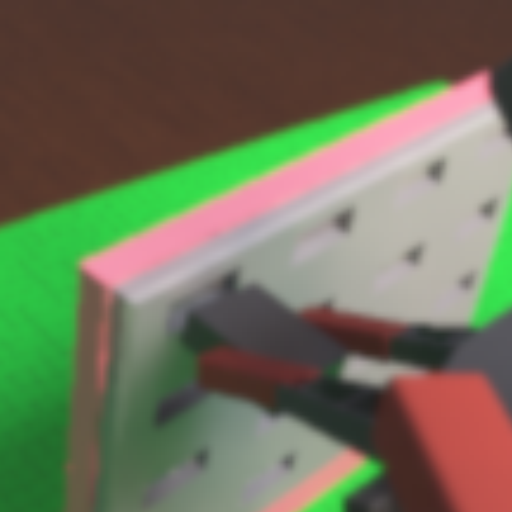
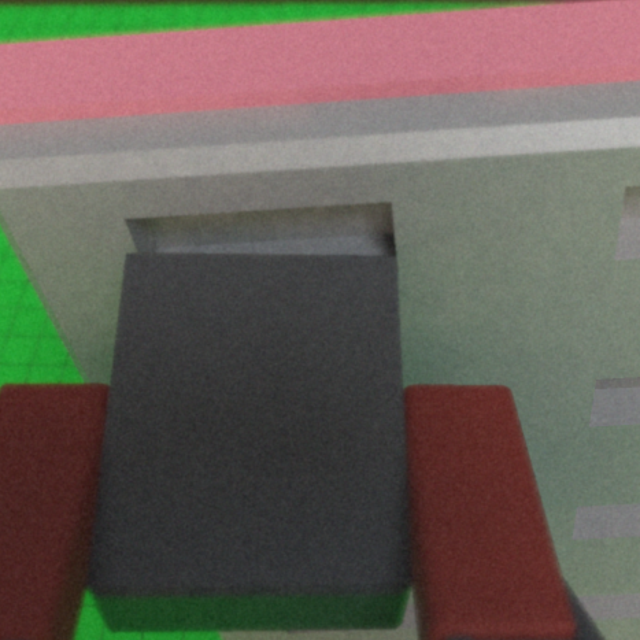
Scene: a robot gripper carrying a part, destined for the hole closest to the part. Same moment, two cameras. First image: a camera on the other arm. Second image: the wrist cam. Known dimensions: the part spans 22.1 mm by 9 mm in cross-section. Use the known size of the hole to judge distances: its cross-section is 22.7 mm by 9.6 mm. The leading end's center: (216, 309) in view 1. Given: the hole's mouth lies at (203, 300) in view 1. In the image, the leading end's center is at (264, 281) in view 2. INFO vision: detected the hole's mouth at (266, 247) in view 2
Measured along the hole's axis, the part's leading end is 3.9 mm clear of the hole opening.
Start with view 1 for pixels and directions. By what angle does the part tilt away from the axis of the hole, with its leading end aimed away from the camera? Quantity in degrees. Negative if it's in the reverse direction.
-3.1
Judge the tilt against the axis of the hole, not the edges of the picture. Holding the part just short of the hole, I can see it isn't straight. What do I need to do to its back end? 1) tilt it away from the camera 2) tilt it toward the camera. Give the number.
2
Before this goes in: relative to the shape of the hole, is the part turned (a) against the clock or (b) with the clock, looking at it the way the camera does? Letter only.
b
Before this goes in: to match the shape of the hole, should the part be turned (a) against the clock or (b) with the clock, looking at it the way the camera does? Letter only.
a
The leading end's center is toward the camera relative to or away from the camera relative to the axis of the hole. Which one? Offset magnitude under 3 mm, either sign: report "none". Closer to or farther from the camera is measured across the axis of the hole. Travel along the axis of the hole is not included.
none
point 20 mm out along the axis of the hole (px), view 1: (270, 348)
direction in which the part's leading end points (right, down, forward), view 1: [-0.65, -0.55, 0.52]
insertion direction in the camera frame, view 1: [-0.64, -0.51, 0.57]
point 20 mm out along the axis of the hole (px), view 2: (254, 445)
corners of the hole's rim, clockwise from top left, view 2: (124, 218), (391, 201), (398, 273), (151, 288)
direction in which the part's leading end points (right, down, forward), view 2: [-0.03, -0.84, 0.54]
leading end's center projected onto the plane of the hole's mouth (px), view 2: (266, 246)
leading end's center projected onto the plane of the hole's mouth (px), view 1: (203, 300)
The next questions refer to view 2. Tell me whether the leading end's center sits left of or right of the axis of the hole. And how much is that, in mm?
0.0 mm
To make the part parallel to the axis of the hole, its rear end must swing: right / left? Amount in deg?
left, 1.2 deg
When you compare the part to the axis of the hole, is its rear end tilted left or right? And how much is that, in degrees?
right, 1.2 deg
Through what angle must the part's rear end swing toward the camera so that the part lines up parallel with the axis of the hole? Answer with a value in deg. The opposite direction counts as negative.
3.7
